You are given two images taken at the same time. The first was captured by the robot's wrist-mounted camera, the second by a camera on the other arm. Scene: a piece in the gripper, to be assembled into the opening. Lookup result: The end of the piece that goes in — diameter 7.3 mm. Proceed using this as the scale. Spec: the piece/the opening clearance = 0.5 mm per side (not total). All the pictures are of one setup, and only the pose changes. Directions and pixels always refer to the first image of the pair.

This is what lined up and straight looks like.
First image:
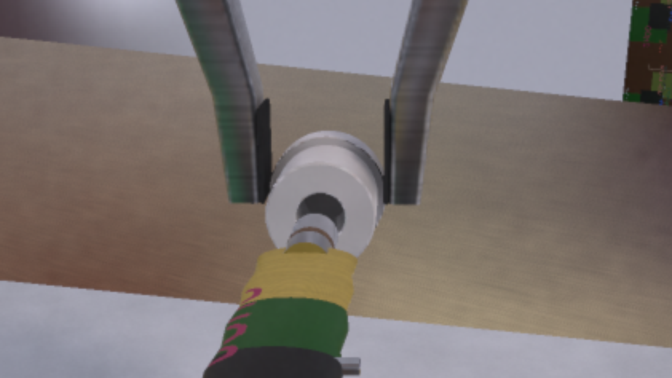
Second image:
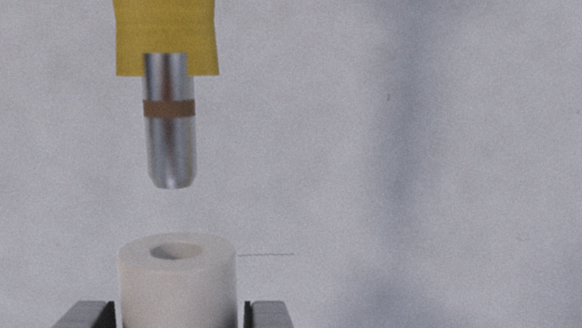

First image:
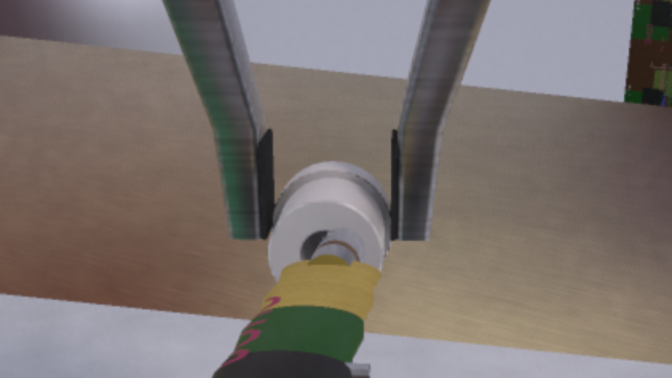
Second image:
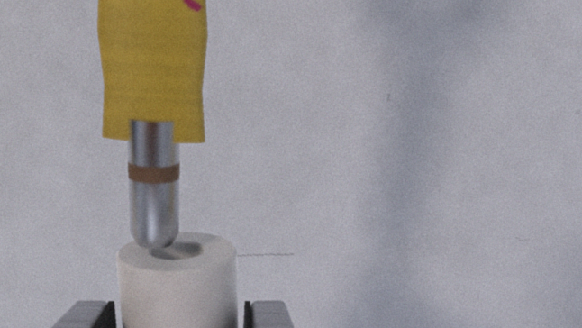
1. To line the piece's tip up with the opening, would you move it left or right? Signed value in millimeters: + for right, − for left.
-2.6
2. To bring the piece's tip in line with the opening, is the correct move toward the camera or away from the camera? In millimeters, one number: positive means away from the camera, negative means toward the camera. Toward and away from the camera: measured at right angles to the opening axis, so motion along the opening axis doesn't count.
2.5
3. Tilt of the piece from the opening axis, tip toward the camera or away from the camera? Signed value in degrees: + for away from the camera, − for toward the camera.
1.5
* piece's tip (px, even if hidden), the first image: (343, 248)
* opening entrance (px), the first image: (325, 256)
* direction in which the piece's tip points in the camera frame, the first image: [0.09, -0.28, 0.96]
